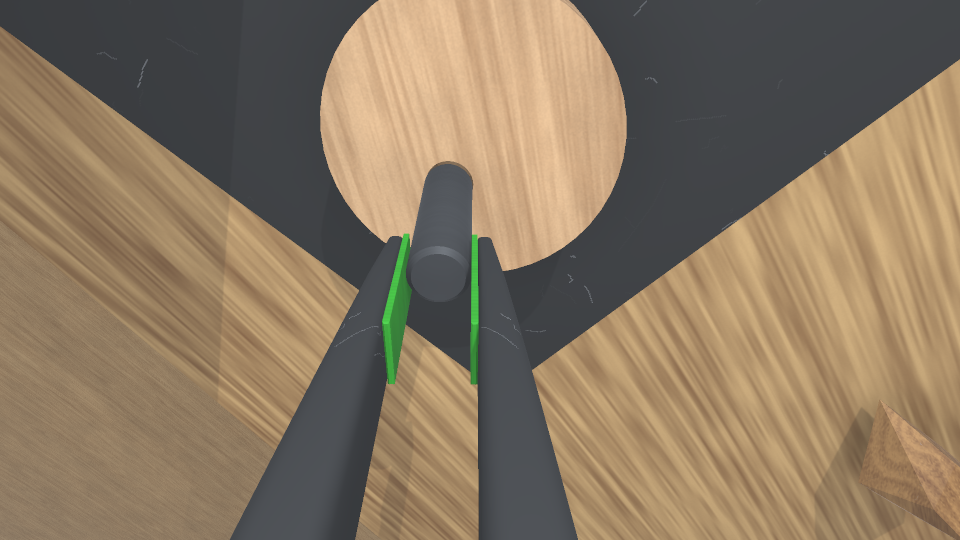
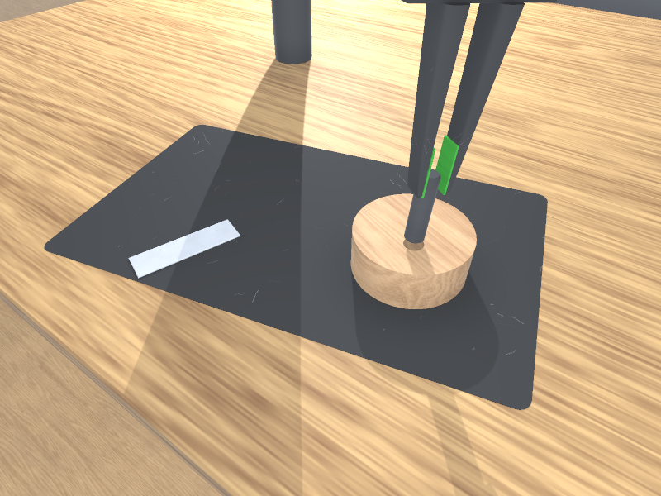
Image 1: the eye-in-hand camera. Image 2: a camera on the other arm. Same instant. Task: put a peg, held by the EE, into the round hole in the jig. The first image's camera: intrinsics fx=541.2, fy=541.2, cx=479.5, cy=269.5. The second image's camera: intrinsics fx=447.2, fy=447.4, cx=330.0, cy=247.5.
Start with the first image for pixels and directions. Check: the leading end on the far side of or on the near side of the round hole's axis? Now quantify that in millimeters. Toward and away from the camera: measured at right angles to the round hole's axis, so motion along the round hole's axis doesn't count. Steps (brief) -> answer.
The first image: leading end at (448, 185), round hole at (449, 183)
The second image: leading end at (413, 238), round hole at (413, 243)
Let g be the gap along the axis, d the offset away from the first image's camera, and s the offset to the right in the first image
s ≈ -0.2 mm
In the first image it looks 0.6 mm out along the axis: 0.41 g + 0.91 d = 0.6
In the second image it looks 4.2 mm out along the axis: 0.75 g - 0.64 d + 0.19 s = 4.2
Solving: g = 4.5 mm, d = -1.4 mm
So: Near side, 1.4 mm

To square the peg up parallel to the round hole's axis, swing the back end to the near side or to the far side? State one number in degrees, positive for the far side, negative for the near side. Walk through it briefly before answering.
If it were straight, the peg would be seen about 24° from end-on
It's seen about 22° from end-on
Its back end leans 24 - 22 = 2° to the near side, so its leading end points to the far side
So: 2

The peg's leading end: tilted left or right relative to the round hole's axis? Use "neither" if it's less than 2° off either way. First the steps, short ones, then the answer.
Leading end at (448, 185)
50 mm back along its center line: (439, 266)
If it were straight, that would be at (421, 268)
The difference has a component of 16.4 px right
At about 4.26 px/mm, that's 16.4 / 4.26 = 3.8 mm
Its back end leans asin(3.8 / 50) = 4° that way, so its leading end points left
So: Left

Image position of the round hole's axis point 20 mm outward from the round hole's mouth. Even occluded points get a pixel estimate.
(440, 210)

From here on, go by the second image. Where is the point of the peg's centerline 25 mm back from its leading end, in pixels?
(420, 210)

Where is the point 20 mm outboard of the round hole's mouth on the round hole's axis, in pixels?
(417, 223)

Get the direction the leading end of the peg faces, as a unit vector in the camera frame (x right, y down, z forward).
[-0.07, 0.76, 0.65]

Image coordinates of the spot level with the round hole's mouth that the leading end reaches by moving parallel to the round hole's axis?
(413, 242)

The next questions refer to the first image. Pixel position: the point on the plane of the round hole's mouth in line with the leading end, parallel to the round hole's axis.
(450, 180)
